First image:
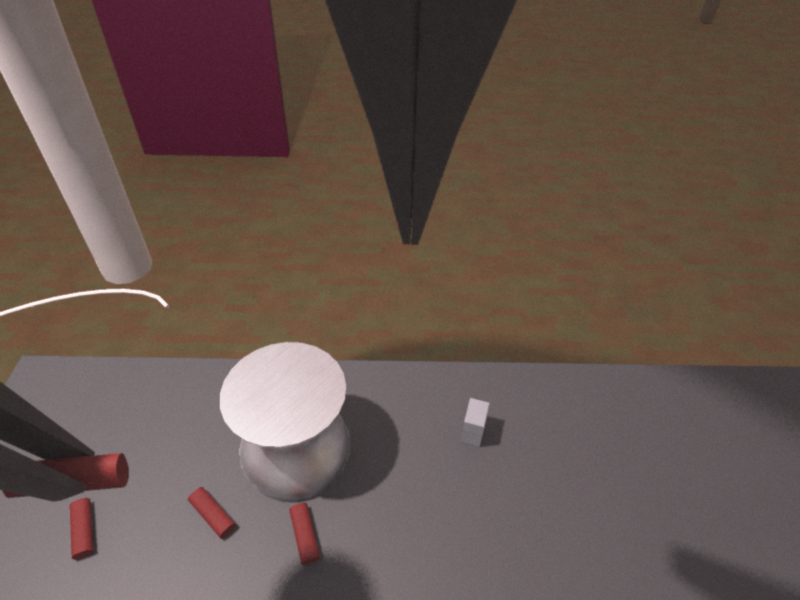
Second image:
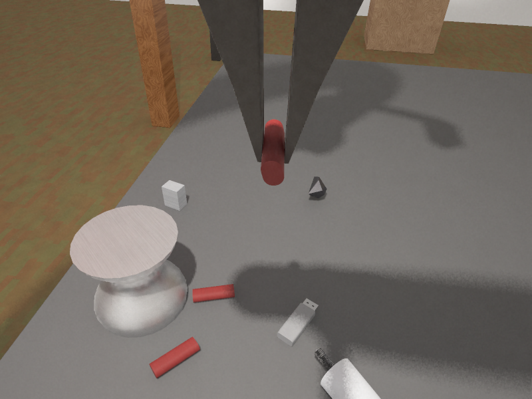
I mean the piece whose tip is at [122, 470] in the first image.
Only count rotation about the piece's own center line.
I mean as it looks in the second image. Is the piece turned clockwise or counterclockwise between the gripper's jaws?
Counterclockwise
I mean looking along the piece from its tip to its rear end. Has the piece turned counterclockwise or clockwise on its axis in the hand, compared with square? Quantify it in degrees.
Clockwise, 15°
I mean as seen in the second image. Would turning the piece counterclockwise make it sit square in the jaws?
No
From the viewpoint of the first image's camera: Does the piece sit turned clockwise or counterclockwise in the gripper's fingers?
Clockwise
